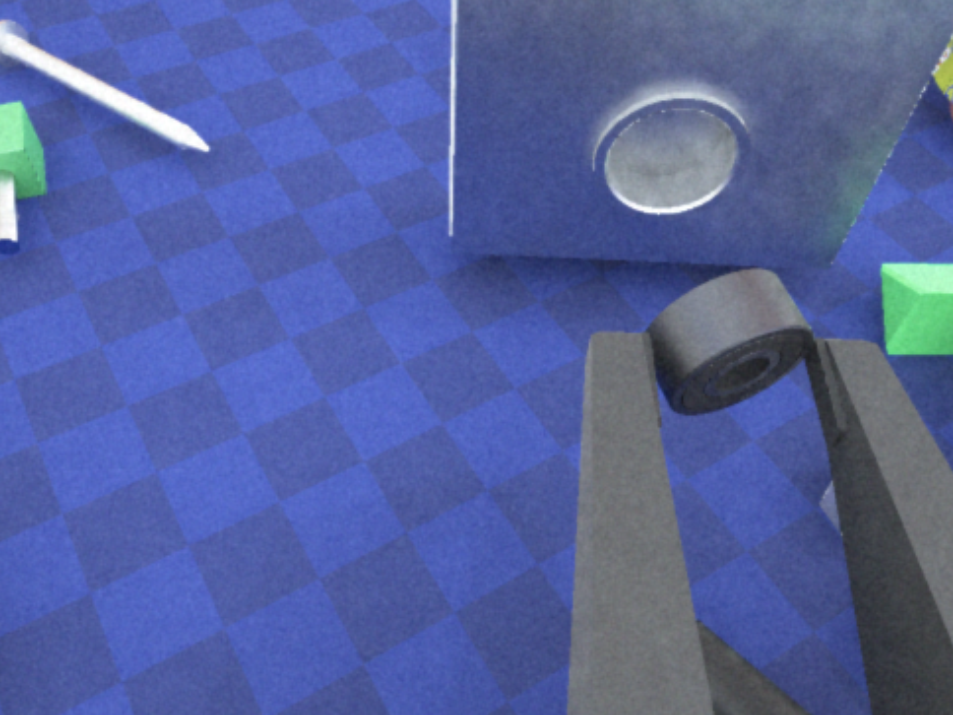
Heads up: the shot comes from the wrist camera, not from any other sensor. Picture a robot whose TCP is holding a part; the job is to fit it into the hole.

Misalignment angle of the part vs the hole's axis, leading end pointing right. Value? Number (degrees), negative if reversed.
-17.9
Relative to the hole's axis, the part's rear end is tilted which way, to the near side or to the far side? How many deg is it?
13.3° to the far side
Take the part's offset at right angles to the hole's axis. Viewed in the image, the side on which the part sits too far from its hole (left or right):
Right
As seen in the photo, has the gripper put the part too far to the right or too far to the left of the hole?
It has put it too far to the right.
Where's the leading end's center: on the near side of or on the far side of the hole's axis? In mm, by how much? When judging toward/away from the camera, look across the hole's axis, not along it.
5 mm to the near side
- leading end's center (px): [709, 318]
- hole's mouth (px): [671, 164]
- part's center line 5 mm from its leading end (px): [726, 346]
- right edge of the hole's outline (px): [735, 149]
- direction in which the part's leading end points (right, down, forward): [-0.34, -0.82, 0.46]
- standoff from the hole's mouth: 40 mm
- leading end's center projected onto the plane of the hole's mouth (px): [677, 139]
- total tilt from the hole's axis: 22.2°
